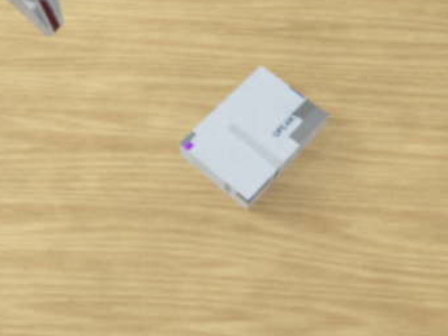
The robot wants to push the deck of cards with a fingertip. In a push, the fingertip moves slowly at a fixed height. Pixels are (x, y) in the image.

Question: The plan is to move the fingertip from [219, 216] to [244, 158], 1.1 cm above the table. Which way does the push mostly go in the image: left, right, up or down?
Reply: up

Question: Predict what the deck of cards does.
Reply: It slides along with almost no turn.
